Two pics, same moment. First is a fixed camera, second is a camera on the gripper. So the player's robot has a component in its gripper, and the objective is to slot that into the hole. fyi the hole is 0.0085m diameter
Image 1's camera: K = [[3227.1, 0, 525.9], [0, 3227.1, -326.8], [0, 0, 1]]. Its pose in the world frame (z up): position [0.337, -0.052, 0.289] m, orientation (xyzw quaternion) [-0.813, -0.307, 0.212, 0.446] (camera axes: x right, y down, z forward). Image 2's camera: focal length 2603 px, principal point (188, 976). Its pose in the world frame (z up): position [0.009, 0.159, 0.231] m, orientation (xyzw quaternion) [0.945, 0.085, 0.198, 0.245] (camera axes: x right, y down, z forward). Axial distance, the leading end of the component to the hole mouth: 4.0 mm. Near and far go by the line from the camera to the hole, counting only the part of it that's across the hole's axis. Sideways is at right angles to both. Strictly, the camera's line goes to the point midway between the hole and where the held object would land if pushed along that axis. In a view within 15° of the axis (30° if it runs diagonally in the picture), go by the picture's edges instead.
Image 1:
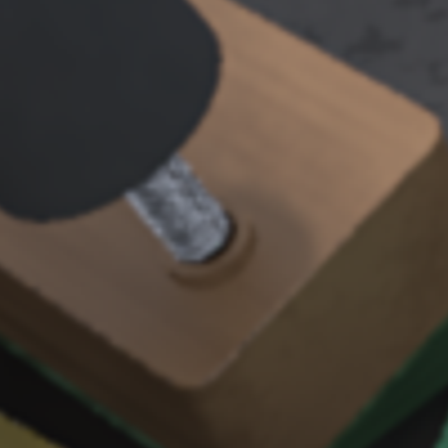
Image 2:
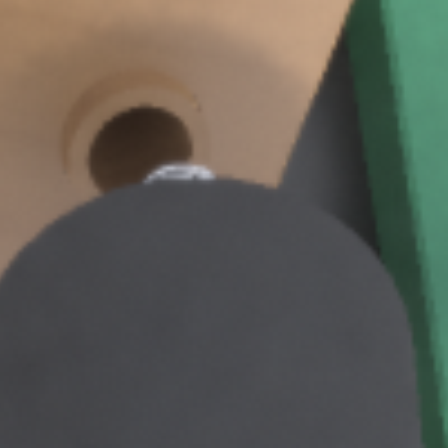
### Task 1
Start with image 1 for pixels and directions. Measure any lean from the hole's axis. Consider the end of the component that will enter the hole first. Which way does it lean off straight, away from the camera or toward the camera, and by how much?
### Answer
Toward the camera, 9°

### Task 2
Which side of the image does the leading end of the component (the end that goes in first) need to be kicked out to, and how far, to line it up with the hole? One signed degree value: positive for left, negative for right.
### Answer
8°

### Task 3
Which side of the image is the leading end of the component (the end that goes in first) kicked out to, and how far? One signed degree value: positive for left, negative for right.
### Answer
-8°

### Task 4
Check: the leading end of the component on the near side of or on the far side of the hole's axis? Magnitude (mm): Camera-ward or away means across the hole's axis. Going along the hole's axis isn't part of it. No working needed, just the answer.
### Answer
near side, 3.4 mm
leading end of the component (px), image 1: (201, 236)
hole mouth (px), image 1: (203, 236)
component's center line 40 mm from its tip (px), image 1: (25, 17)
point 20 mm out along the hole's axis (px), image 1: (149, 134)
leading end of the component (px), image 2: (181, 206)
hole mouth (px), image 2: (140, 156)
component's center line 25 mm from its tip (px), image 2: (194, 389)
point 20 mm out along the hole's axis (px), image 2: (204, 292)
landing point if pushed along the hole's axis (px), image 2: (169, 180)
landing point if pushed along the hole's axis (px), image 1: (211, 256)

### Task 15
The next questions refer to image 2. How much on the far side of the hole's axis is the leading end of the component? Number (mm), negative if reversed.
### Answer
3.2

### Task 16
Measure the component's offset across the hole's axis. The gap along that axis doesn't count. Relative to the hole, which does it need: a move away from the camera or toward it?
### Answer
toward

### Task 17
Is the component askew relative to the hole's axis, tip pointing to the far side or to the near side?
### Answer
far side

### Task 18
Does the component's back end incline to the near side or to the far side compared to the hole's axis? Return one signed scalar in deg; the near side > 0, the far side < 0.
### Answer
5
